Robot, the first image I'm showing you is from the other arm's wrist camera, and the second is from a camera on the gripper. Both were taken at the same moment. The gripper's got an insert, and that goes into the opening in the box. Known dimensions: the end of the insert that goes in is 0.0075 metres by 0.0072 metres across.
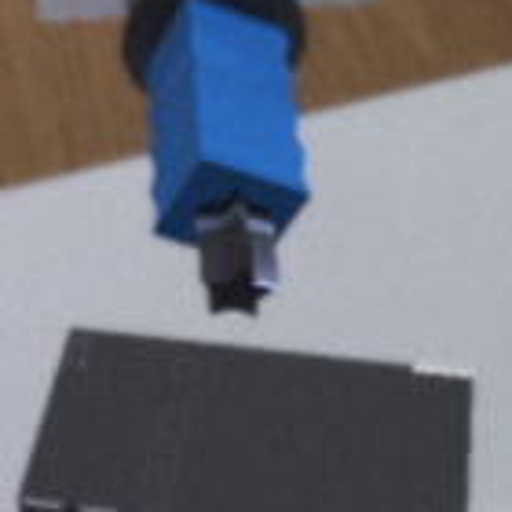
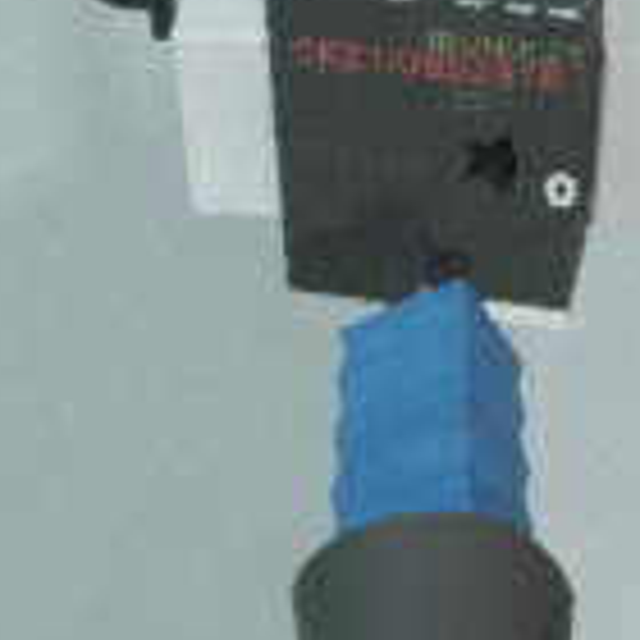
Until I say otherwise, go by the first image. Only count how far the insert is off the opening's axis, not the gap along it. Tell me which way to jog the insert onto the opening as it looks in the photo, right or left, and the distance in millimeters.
Left, 1.7 millimeters
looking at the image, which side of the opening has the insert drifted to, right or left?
right
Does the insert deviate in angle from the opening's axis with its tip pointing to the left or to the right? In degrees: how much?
12° right
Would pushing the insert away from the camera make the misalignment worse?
No
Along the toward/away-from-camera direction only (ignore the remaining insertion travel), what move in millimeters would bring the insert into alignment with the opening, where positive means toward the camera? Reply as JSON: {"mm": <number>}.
{"mm": -3.2}
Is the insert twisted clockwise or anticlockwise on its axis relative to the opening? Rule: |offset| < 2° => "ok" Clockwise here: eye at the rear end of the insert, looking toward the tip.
Anticlockwise
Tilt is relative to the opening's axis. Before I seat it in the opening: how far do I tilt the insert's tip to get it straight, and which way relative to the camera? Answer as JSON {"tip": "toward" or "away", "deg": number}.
{"tip": "away", "deg": 2}
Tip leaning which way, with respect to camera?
Toward the camera.
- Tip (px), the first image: (238,294)
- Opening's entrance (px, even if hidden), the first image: (180,481)
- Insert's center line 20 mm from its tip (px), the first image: (224,153)
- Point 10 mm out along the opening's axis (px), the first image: (199,390)
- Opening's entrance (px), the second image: (494,164)
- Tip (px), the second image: (431,264)
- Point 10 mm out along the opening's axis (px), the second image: (474,227)
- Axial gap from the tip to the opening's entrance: 19.4 mm
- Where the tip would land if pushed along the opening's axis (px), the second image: (473,137)
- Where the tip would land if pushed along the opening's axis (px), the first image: (204,463)
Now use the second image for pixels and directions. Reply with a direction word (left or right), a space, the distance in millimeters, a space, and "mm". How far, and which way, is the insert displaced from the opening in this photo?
left 2.8 mm
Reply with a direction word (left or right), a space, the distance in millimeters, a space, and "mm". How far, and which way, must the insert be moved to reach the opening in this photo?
right 2.8 mm
